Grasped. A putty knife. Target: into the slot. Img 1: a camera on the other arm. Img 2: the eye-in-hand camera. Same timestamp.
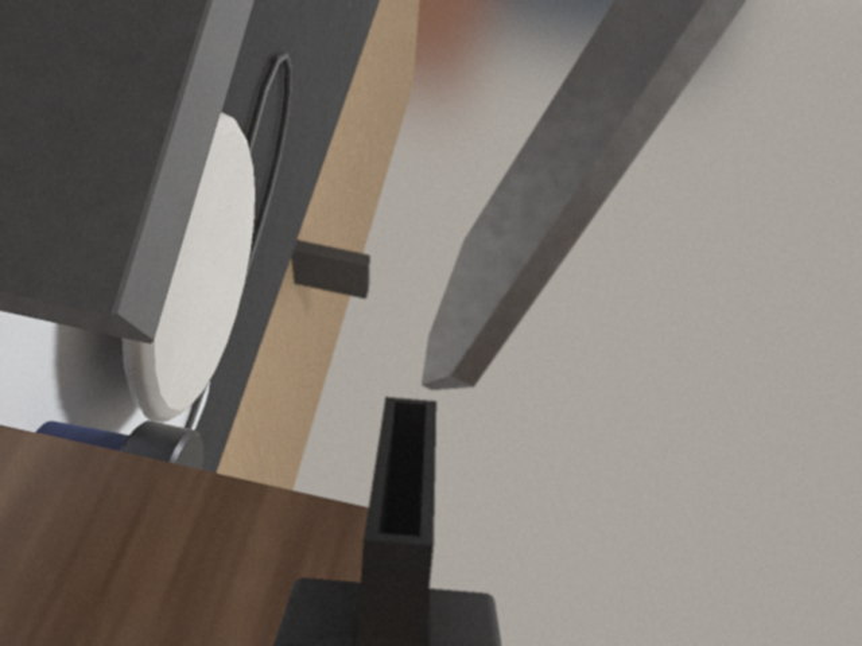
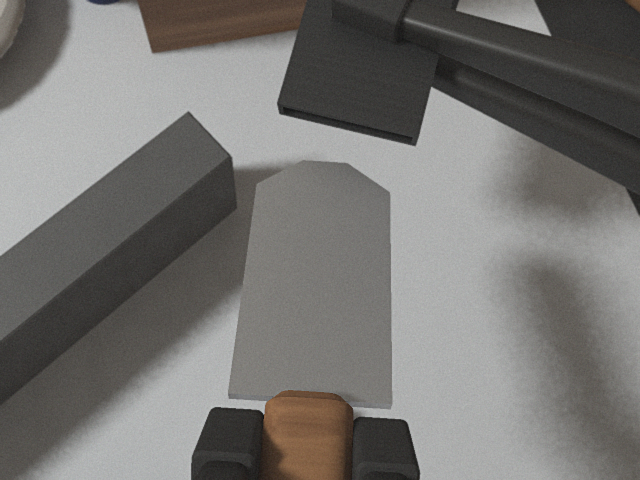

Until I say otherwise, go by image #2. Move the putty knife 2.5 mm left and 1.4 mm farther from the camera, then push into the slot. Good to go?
Not yet. That move goes the wrong way. Tilt the putty knife's tail end 9 deg left and 25 deg farther from the camera, pivoting on its leading end. Shift the putty knife 2.5 mm right and 1.4 mm farther from the camera. Then slide it straight in.
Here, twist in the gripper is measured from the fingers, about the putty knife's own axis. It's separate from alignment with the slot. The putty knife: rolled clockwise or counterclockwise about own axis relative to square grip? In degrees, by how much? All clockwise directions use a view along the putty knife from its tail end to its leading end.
0 deg
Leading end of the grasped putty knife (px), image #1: (429, 362)
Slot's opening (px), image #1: (405, 459)
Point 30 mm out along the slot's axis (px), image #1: (430, 176)
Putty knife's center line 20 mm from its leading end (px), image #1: (531, 207)
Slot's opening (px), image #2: (347, 125)
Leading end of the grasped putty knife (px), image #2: (324, 163)
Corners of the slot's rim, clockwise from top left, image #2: (282, 106), (412, 137), (410, 143), (284, 113)
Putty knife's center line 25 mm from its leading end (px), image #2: (318, 258)
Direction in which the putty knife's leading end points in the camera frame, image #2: [0.06, -0.82, 0.58]
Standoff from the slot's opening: 10.3 mm
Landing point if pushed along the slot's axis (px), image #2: (336, 119)
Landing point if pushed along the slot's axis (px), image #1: (421, 450)
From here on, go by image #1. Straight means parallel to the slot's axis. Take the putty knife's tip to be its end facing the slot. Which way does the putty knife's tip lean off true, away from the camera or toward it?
Away
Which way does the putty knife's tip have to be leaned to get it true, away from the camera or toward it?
Toward
